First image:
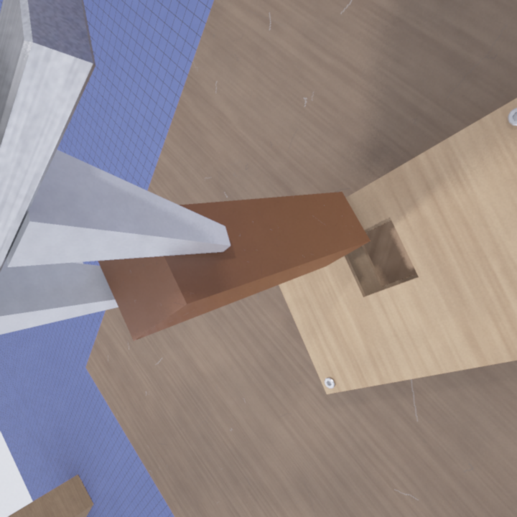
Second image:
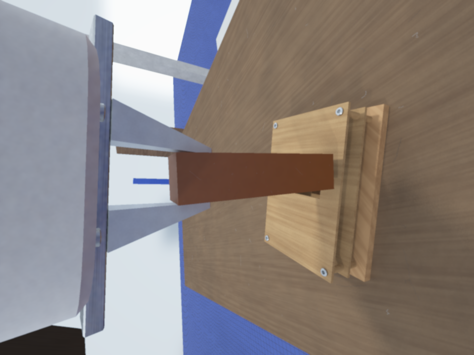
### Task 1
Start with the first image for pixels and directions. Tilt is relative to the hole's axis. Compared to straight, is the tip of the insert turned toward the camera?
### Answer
No
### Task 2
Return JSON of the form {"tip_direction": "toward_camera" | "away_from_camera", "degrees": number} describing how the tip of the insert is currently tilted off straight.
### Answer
{"tip_direction": "away_from_camera", "degrees": 4}
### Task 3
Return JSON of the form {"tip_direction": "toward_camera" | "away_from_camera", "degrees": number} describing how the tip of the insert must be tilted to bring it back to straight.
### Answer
{"tip_direction": "toward_camera", "degrees": 4}
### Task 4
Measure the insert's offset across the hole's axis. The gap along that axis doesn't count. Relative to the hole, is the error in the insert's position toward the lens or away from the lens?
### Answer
Away from the lens
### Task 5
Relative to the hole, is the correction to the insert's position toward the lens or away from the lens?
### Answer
Toward the lens
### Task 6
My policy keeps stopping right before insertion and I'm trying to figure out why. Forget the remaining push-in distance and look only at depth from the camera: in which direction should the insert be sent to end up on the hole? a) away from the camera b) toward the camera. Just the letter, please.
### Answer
b
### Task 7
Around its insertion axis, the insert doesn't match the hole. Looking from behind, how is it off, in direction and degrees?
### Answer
Counter-clockwise by 5°
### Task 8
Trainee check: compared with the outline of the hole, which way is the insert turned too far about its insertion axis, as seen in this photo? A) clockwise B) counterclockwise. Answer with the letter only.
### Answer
B
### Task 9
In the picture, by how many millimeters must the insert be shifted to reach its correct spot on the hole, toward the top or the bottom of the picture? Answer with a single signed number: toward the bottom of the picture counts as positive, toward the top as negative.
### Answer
+17 mm
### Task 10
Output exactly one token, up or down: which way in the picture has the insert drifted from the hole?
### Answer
up
